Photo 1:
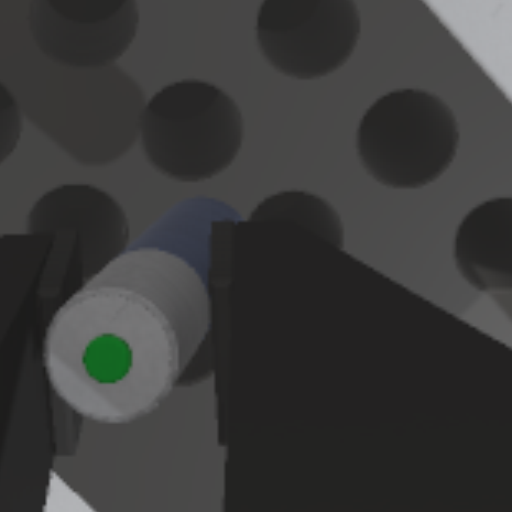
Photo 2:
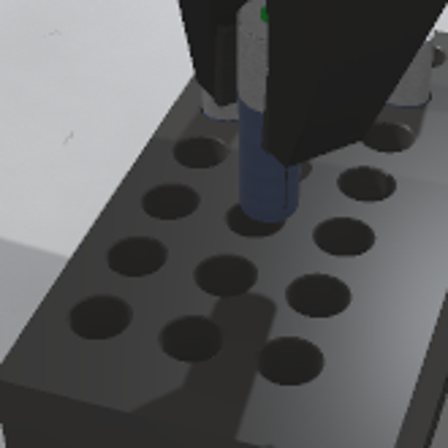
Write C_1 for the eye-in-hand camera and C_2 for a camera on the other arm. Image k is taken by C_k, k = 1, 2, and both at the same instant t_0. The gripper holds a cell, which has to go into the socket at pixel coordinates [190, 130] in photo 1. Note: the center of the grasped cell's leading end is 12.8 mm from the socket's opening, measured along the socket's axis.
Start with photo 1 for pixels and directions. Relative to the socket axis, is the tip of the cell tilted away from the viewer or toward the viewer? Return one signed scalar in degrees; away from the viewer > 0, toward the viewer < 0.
+9.2
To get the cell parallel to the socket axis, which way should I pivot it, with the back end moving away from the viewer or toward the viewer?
away
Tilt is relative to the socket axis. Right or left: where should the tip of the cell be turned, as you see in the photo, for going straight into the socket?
left
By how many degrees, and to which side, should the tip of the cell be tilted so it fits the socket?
11.1° to the left
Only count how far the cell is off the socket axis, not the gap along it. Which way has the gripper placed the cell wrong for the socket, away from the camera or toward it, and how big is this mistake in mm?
Away from the camera, 9.2 mm.
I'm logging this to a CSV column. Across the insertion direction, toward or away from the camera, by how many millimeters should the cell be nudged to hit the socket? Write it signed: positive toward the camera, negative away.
9.2
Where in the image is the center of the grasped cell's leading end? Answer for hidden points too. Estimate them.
(203,246)
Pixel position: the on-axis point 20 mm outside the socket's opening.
(201,177)
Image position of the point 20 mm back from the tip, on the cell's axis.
(167,288)
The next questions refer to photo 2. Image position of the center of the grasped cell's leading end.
(269,200)
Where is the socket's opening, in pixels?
(225,274)
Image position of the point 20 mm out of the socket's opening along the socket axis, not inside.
(223,185)
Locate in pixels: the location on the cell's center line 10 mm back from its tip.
(270,163)
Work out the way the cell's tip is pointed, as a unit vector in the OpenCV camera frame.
[0.10, 0.47, 0.88]
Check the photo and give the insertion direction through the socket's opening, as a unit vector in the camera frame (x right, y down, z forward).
[0.09, 0.68, 0.73]
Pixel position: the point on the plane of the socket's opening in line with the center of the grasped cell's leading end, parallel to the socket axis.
(268,256)
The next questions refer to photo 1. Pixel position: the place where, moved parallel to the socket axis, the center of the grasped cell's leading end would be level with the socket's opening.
(195,211)
